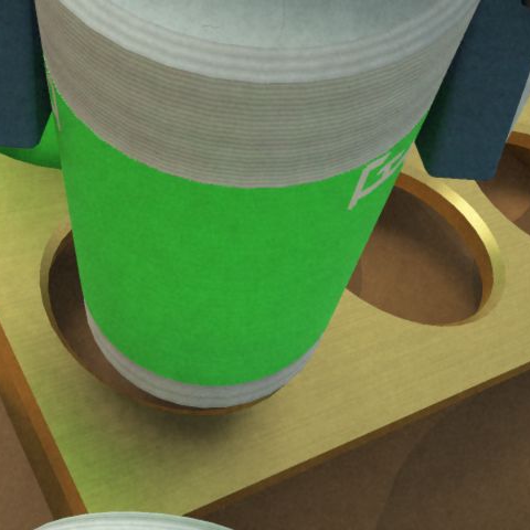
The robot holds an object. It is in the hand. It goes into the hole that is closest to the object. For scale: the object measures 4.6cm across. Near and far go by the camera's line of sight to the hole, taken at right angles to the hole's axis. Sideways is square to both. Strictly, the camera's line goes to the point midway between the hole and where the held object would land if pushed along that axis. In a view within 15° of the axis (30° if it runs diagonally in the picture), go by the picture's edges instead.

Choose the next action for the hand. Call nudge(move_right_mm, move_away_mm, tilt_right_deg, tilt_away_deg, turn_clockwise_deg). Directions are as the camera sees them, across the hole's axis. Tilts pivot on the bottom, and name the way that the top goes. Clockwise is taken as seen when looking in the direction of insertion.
nudge(-5.2, 6.4, 9, 16, 0)
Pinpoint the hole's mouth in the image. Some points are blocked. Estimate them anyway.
(178, 290)
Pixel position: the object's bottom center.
(205, 295)
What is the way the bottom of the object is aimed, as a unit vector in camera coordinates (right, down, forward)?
[-0.02, 0.49, 0.87]
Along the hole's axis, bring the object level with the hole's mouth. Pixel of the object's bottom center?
(191, 323)
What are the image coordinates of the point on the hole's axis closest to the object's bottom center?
(192, 261)
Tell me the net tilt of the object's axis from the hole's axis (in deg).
19°
